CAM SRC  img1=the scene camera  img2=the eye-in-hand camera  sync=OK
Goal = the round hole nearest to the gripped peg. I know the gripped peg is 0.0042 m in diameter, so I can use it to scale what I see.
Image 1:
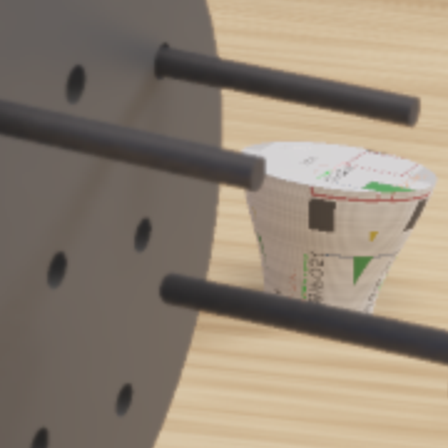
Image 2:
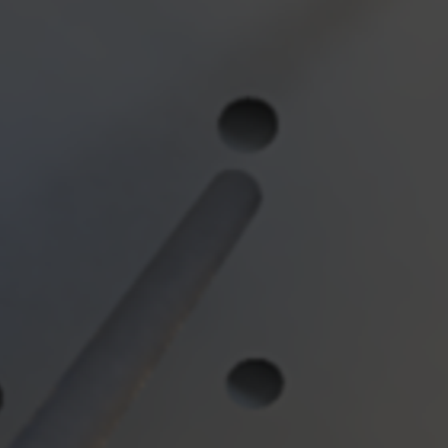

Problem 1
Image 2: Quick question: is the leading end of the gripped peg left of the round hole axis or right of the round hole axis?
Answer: Left
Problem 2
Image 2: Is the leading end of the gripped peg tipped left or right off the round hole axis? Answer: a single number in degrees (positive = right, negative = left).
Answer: 16
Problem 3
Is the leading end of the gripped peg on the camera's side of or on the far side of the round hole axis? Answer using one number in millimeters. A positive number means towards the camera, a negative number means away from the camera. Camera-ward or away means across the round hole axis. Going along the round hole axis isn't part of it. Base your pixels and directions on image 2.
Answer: 2.7
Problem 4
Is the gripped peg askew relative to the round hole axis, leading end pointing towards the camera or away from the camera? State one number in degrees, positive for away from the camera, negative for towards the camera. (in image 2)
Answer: 11
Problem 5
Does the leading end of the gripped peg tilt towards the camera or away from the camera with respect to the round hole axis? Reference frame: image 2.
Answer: Away
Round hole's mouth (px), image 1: (57, 270)
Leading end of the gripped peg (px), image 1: (170, 288)
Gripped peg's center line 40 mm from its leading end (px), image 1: (412, 340)
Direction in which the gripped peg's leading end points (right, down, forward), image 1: [-0.69, -0.19, 0.70]
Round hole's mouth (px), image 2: (248, 125)
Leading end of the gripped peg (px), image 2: (235, 195)
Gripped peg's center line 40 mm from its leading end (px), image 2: (81, 412)
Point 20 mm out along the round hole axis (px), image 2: (273, 228)
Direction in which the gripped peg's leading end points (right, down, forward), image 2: [0.31, -0.20, 0.93]
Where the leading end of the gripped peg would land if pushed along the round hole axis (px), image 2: (215, 102)
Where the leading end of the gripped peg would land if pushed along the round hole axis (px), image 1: (48, 258)
